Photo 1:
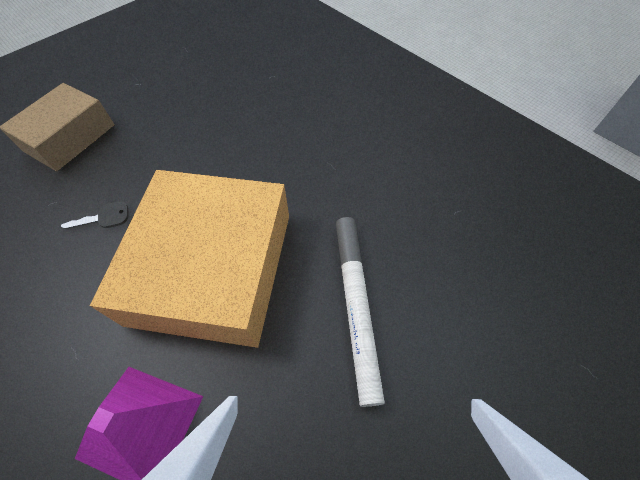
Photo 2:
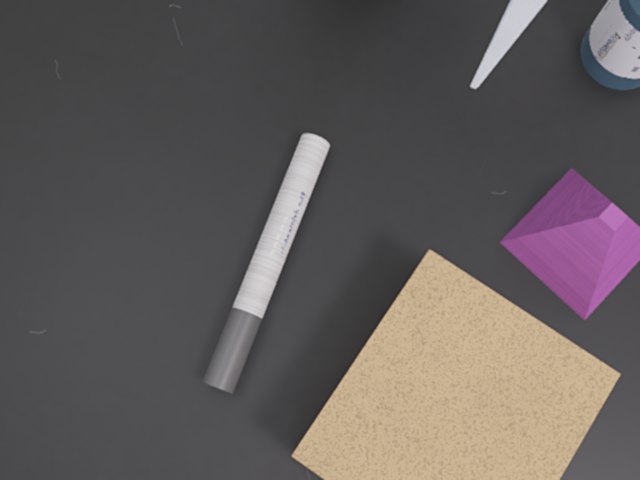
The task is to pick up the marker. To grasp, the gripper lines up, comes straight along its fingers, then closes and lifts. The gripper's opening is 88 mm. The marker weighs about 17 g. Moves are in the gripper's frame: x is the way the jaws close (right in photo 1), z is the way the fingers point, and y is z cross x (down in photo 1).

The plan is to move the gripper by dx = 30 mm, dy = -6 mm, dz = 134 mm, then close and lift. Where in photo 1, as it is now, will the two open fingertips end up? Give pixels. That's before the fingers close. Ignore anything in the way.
(321, 301) and (442, 302)

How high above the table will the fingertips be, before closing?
10 mm

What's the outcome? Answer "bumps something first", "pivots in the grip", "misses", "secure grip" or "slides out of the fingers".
secure grip

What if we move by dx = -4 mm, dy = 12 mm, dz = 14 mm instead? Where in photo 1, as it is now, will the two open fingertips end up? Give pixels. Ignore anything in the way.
(237, 414) and (448, 417)

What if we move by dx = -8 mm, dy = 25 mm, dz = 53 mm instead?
(247, 397) and (415, 399)

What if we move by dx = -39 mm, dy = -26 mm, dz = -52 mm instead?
(17, 413) and (392, 418)

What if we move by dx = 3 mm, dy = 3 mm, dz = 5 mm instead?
(248, 404) and (473, 407)
